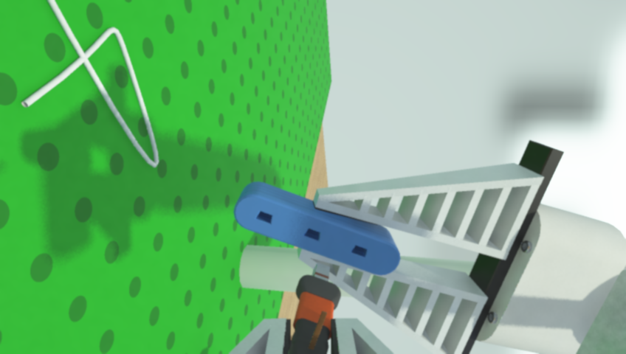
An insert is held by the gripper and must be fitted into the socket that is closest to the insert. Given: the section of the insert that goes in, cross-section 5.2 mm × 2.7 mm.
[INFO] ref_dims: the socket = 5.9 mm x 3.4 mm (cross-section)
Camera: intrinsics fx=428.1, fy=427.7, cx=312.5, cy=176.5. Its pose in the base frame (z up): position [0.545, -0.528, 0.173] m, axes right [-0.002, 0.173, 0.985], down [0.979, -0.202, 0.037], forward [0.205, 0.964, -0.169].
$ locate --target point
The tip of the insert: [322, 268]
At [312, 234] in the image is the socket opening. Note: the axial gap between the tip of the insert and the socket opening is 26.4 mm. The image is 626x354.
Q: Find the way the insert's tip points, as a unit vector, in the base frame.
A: [0.08, 0.99, -0.10]

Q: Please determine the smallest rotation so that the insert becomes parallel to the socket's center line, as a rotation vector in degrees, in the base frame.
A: [-5, 1, 7]

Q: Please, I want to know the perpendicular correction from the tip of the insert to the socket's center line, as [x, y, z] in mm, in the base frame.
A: [-0.3, -0.5, -2.7]

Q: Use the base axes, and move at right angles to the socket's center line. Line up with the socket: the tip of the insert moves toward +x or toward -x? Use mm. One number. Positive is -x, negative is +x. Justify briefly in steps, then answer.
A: Move to the right ≈ -2.7 mm, along [-0.05, 0.18, 0.98]
Move further from the camera ≈ -0.5 mm, along [1.00, 0.06, 0.04]
x: -2.7 × -0.05 + -0.5 × 1.0 = -0.4 mm
=> 0.4

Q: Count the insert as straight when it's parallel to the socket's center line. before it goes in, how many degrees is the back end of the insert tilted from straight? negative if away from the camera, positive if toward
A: +8°

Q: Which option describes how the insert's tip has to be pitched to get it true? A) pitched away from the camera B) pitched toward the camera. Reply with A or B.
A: B

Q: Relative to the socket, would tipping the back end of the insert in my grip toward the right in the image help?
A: Yes

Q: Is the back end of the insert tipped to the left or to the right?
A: left
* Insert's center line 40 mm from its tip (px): [312, 329]
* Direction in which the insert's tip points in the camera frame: [0.08, -0.13, 0.99]
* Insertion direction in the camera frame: [-0.01, -0.26, 0.97]
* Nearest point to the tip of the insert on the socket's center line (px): [313, 267]
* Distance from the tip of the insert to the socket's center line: 2.8 mm
